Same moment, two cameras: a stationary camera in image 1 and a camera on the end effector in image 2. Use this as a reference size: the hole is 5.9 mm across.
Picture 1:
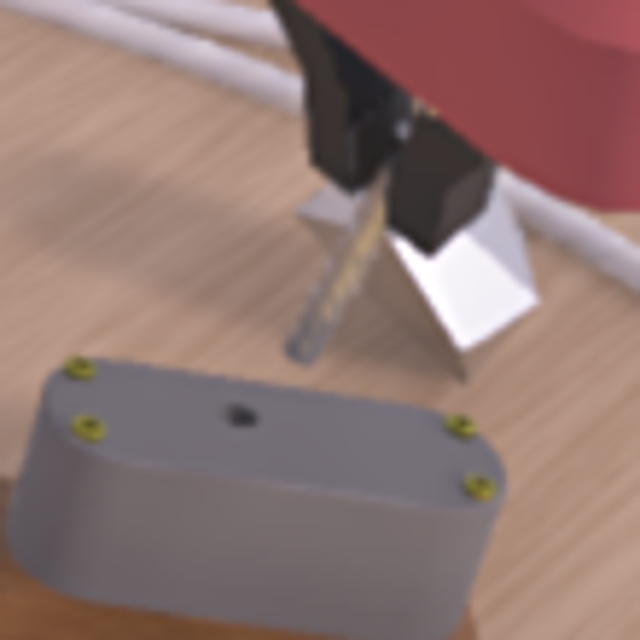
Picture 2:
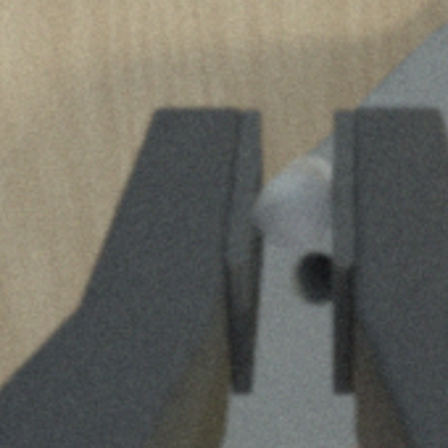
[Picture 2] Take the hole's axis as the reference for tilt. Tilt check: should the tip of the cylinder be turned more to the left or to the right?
right
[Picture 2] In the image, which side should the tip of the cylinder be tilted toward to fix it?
Right
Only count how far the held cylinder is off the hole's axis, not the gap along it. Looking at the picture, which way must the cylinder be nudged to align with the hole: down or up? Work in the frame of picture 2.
Down
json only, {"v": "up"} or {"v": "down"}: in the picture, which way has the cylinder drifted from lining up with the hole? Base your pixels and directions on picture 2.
{"v": "up"}
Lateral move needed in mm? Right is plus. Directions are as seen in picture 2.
-0.6 mm
